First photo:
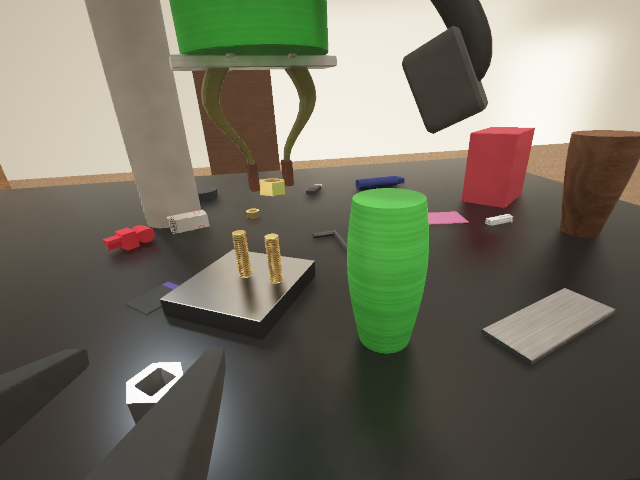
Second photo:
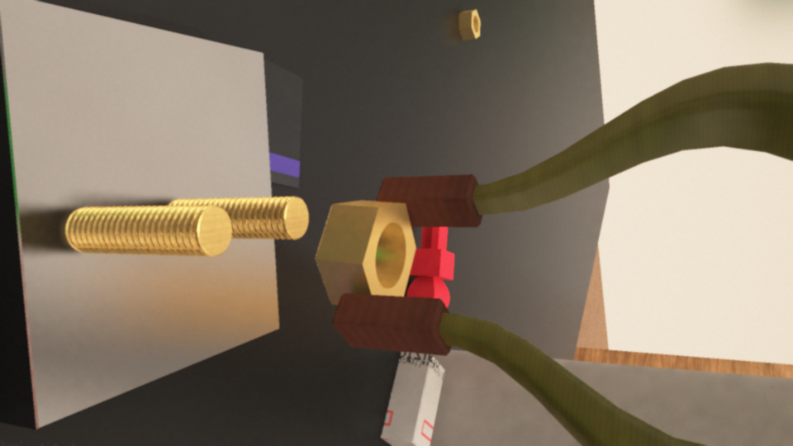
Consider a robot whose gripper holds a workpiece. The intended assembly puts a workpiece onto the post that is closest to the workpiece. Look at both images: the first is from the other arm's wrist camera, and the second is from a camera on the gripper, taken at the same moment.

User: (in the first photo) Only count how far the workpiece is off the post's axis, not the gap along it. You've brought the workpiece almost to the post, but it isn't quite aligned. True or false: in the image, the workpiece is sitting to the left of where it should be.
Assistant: False

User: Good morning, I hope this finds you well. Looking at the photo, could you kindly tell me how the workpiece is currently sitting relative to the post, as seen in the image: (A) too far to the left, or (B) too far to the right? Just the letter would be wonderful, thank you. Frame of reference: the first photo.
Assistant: B

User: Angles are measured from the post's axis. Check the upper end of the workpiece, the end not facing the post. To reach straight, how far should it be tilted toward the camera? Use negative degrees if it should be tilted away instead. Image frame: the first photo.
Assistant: 3°

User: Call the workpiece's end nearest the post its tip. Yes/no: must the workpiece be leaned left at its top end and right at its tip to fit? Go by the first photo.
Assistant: yes
